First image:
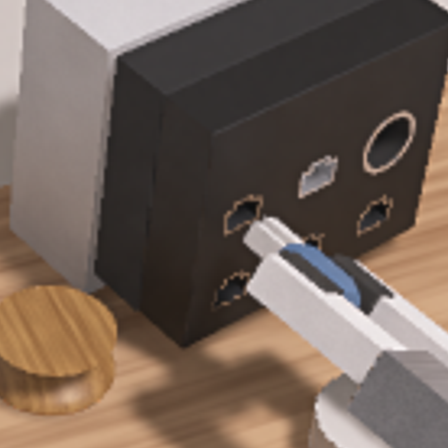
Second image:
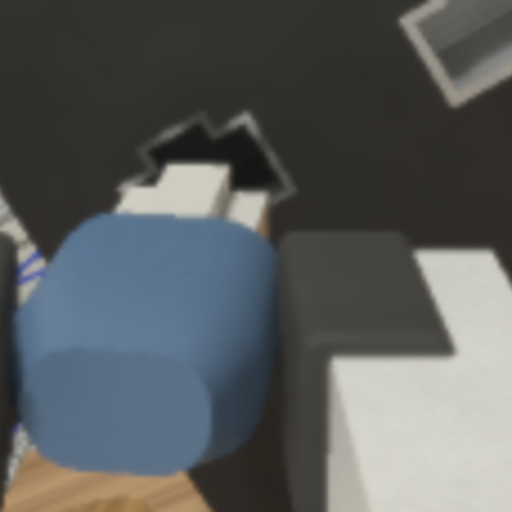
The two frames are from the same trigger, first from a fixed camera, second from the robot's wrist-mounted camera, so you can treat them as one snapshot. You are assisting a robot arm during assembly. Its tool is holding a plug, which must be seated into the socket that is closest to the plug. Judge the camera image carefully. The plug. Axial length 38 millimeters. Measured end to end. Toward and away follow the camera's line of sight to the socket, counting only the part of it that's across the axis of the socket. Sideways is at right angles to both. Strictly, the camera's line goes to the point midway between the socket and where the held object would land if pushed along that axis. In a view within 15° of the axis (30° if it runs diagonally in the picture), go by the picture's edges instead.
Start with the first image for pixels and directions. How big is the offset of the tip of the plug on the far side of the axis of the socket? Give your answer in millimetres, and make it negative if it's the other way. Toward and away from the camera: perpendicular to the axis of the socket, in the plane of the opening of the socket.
0

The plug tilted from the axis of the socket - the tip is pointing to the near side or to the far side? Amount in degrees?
7 degrees to the far side

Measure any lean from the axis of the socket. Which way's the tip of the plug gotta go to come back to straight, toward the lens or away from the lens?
Toward

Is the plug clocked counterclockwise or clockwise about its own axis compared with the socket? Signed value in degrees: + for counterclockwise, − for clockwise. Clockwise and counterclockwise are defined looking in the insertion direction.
-32

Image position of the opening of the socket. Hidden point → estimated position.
(242, 215)

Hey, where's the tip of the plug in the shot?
(261, 233)

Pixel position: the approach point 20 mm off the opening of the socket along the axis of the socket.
(289, 254)

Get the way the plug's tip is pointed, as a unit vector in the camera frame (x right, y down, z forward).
[-0.58, -0.49, 0.65]

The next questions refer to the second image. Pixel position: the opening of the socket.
(207, 189)

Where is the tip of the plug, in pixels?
(199, 226)

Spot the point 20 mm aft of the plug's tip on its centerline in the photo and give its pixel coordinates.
(160, 311)

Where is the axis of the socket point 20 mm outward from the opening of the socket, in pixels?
(205, 268)

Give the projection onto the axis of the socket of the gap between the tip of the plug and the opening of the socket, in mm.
9

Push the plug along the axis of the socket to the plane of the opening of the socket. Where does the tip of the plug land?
(200, 193)

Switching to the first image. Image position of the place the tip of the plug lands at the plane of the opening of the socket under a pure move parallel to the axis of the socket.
(240, 216)

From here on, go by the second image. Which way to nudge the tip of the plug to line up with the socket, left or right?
Right
